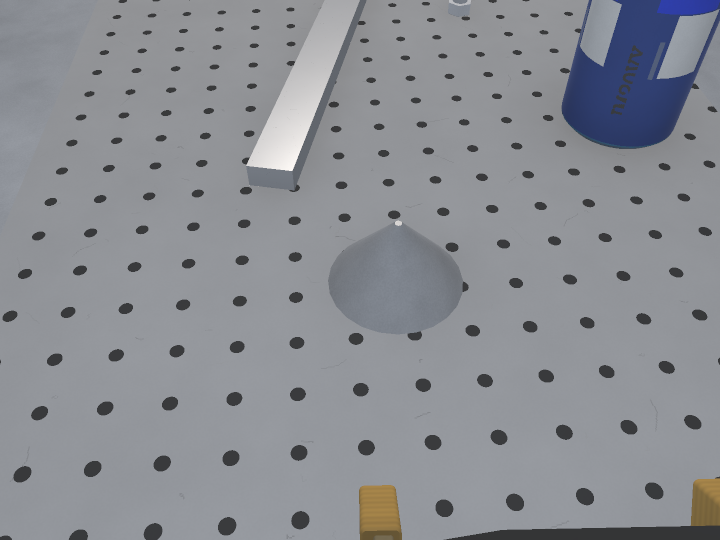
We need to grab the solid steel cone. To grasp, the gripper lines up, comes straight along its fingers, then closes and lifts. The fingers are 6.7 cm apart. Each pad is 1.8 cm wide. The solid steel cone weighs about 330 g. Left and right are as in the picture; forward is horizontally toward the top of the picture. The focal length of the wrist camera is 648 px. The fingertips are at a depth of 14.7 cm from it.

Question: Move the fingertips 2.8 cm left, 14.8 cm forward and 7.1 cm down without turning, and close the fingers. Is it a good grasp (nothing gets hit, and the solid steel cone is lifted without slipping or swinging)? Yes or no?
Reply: No

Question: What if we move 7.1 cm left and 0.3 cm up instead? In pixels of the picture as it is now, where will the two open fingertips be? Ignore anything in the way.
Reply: (82, 523) and (380, 518)

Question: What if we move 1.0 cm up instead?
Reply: (397, 510) and (706, 504)

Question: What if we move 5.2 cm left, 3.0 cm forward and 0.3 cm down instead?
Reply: (192, 417) and (447, 412)
